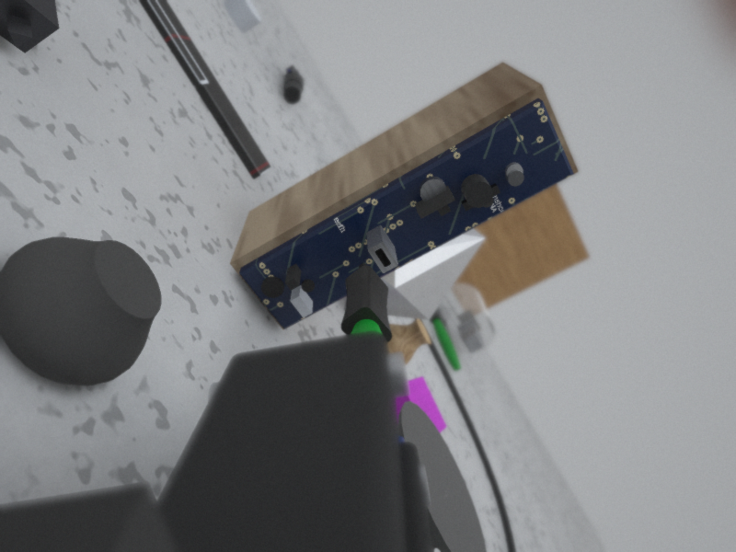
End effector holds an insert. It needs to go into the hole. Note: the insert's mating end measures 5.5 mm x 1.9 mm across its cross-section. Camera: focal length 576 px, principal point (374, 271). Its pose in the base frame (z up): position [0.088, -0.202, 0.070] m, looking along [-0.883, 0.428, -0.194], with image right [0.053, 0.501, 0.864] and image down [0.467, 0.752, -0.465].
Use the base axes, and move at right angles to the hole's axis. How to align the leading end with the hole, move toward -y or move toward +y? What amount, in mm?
0.4 mm -y

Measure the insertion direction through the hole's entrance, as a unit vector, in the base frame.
[-1.00, 0.00, 0.00]

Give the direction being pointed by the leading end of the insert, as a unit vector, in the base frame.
[-0.99, 0.12, -0.02]

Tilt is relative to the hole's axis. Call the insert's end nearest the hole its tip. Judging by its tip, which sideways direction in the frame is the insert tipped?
Right

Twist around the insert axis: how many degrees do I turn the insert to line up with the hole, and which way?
8.1°, clockwise

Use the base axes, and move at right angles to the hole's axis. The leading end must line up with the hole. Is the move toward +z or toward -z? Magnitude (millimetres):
5.3 mm +z

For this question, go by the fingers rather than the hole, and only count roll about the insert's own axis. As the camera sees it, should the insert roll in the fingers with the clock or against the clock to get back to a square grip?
with the clock

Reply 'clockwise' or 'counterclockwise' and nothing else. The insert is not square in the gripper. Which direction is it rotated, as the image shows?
counterclockwise

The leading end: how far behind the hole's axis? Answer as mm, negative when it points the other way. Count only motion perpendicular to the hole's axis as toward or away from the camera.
2.5

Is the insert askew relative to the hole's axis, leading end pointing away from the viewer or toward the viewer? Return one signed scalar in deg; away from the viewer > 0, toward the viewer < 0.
6.4

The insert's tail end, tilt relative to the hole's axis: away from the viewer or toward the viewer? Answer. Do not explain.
toward
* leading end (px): (367, 271)
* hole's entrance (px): (383, 257)
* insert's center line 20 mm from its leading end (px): (366, 302)
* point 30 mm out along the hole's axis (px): (391, 316)
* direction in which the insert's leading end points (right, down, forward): [-0.01, -0.37, 0.93]
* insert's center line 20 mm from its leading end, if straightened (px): (370, 310)
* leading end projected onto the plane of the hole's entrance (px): (367, 267)
